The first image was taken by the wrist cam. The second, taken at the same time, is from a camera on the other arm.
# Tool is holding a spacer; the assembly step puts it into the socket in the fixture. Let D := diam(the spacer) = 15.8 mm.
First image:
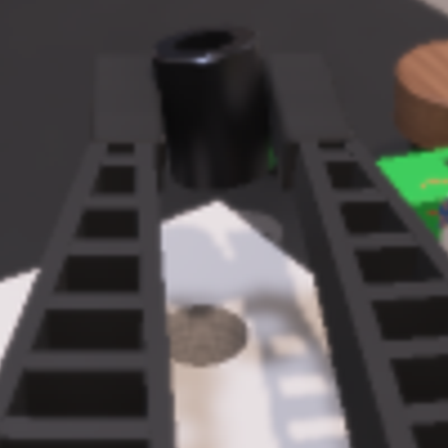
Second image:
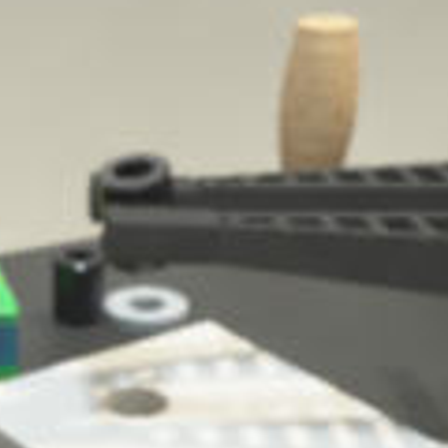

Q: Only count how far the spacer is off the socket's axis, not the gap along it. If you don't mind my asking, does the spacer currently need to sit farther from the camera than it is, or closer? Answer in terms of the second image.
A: closer
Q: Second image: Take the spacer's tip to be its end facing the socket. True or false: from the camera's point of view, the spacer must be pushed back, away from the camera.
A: False
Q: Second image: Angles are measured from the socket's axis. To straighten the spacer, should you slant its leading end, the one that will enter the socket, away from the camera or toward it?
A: toward
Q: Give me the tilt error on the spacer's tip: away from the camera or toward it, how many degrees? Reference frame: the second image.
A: Away from the camera, 8°
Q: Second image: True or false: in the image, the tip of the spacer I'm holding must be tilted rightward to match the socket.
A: False
